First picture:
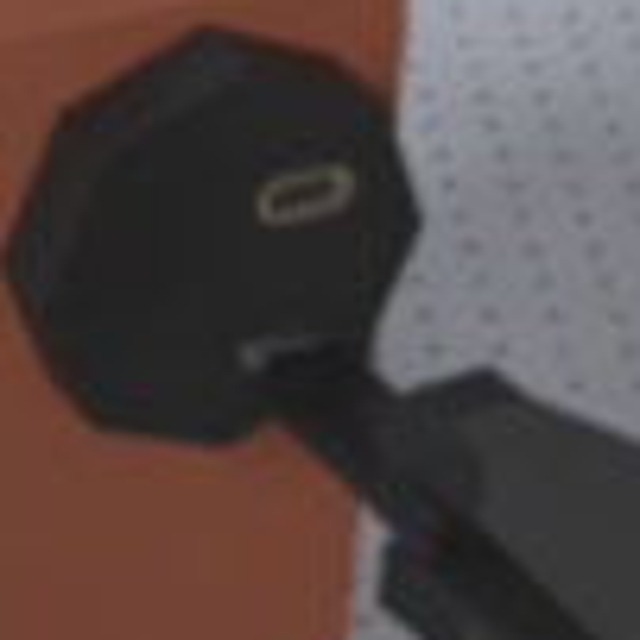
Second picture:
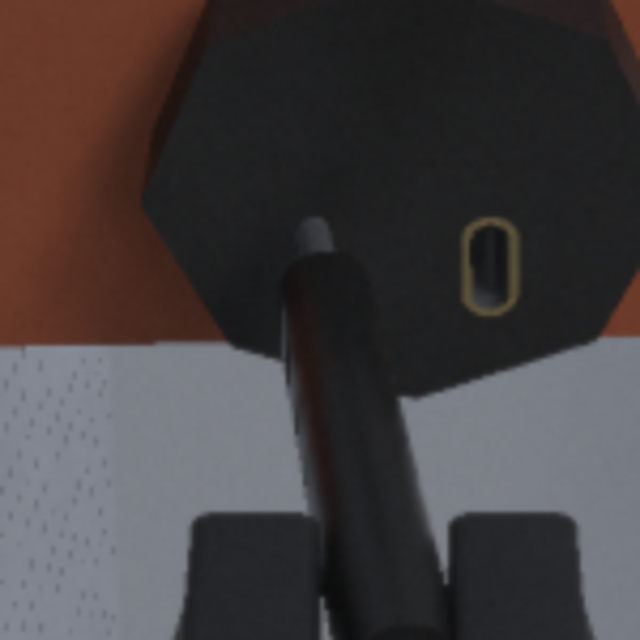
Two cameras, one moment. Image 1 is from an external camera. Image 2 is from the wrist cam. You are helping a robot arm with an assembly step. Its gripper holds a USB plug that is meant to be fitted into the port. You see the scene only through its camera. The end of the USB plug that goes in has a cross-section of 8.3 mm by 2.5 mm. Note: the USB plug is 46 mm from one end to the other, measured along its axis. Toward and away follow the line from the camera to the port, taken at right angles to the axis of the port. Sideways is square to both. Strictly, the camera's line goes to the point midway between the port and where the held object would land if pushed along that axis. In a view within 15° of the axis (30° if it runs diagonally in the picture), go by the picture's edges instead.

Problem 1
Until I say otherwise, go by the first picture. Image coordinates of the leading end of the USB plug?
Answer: (277, 349)
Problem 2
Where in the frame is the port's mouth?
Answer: (306, 194)
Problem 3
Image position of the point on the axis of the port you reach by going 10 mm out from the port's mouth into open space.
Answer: (359, 242)
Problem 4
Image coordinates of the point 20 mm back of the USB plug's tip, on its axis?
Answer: (361, 428)
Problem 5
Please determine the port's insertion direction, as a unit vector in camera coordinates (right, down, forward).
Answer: [-0.55, -0.59, 0.59]
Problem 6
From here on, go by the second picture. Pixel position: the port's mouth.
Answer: (490, 267)
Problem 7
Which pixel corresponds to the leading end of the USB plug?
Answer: (313, 260)
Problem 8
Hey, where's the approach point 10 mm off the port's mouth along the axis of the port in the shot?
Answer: (495, 353)
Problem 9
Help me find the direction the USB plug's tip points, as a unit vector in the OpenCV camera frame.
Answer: [-0.14, -0.38, 0.92]
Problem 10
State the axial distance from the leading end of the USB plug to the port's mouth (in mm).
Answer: 4
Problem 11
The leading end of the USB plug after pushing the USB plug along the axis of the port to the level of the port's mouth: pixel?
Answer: (315, 225)
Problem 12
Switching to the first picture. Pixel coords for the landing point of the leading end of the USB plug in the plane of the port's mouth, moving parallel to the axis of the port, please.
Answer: (255, 328)
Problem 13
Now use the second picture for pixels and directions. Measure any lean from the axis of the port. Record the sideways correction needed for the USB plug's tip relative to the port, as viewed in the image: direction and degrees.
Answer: Right, 9°
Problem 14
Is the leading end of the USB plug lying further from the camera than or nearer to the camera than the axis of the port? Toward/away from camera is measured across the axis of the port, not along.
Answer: Nearer
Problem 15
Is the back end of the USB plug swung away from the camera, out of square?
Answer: No
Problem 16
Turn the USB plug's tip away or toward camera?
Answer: toward
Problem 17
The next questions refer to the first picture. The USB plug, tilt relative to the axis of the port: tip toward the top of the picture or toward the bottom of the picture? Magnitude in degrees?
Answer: 0°
